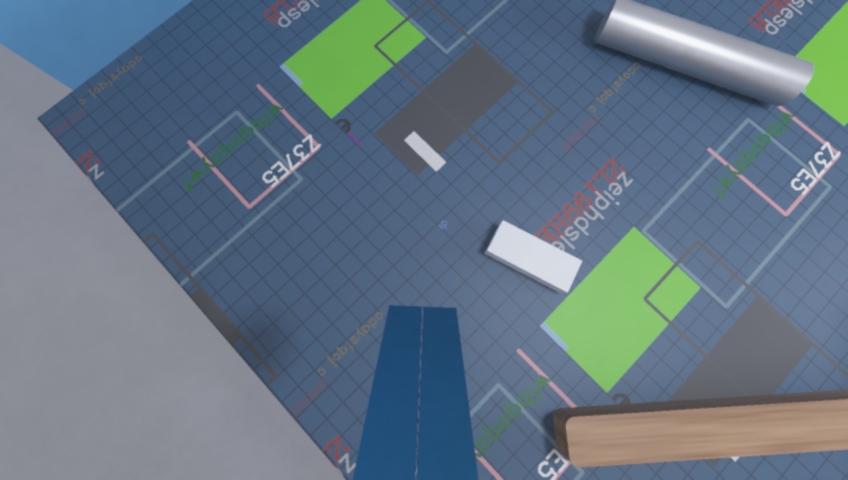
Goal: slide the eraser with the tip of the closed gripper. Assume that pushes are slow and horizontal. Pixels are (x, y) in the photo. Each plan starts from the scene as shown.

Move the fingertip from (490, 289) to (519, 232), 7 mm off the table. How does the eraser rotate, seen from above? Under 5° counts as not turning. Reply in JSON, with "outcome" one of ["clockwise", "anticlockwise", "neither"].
{"outcome": "clockwise"}

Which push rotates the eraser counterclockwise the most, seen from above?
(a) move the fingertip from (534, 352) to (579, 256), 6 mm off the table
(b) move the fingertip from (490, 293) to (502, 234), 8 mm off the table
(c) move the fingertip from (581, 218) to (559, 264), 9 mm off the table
(a)

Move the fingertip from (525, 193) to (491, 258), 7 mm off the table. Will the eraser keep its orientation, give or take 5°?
No.
